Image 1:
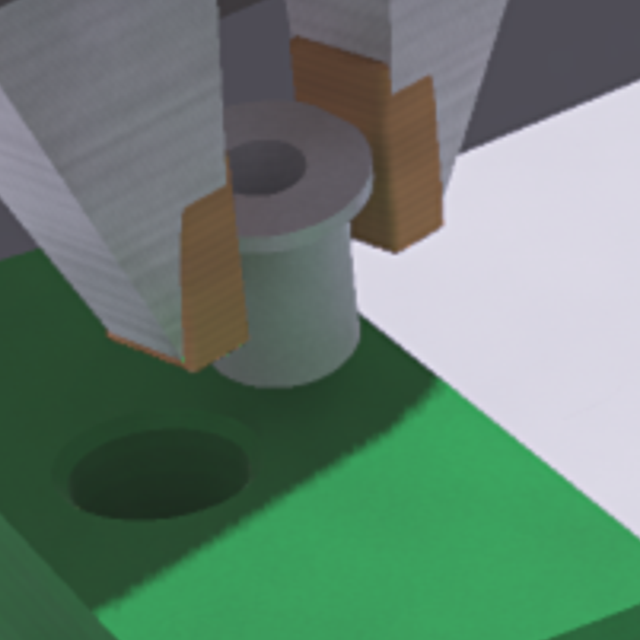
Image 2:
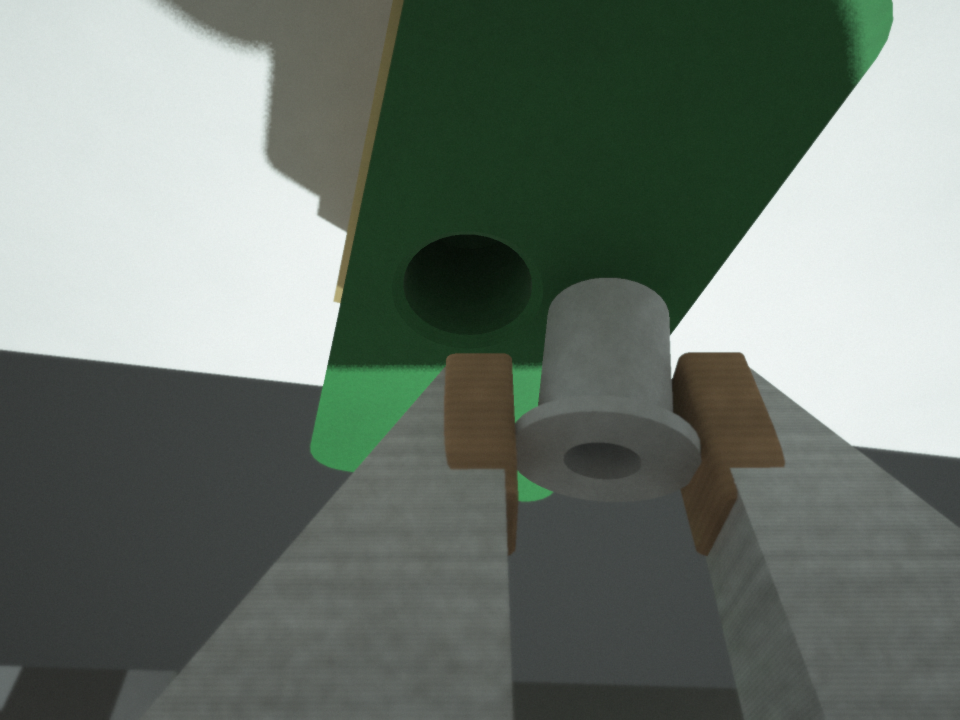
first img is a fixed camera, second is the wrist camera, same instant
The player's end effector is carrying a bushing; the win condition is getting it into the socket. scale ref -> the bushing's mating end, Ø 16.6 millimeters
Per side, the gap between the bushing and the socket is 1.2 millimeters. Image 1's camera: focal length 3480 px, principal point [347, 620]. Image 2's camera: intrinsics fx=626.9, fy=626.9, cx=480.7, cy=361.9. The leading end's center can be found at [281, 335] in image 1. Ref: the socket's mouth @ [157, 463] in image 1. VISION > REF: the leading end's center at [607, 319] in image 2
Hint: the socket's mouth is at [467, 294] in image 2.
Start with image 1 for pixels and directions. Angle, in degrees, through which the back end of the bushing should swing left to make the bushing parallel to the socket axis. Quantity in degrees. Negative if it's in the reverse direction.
-1
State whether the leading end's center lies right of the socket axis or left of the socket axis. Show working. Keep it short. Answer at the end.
Leading end at [281, 335], socket at [157, 463]
Gap along the axis ≈ 5.9 mm
Pushed straight in, it lands at [286, 383]
Its miss has a component of 137.1 px right
Scale that way ≈ 9.53 px/mm
Offset = 137.1 / 9.53 = 14.4 mm
So: right
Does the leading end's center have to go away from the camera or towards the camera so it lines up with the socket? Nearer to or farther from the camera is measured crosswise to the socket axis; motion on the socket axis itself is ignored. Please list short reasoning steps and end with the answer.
Image 1: leading end at [281, 335], socket at [157, 463]
Image 2: leading end at [607, 319], socket at [467, 294]
Let g be the gap along the axis, d the offset away from image 1's camera, and s the offset to the right in image 1
s ≈ 14.4 mm
In image 1 it looks 11.7 mm out along the axis: 0.86 g + 0.51 d - 0.01 s = 11.7
In image 2 it looks 2.9 mm out along the axis: 0.64 g - 0.59 d + 0.49 s = 2.9
Solving: g = 5.8 mm, d = 13.4 mm
So: towards
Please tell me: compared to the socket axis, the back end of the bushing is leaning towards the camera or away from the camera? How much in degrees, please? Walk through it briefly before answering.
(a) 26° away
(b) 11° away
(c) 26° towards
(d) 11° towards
Leading end at [281, 335]
20 mm back along its center line: [263, 185]
If it were straight, that would be at [263, 164]
The difference has a component of 17.2 px towards the camera
At about 4.36 px/mm, that's 17.2 / 4.36 = 3.9 mm
Its back end leans asin(3.9 / 20) = 11° that way, so its leading end points away from the camera
So: d
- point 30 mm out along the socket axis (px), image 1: [124, 203]
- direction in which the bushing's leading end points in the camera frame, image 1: [0.08, 0.70, 0.71]
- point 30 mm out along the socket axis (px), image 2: [463, 464]
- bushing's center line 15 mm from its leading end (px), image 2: [604, 410]
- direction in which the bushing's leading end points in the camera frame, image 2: [0.14, -0.80, 0.58]
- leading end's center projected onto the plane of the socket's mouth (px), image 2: [601, 292]
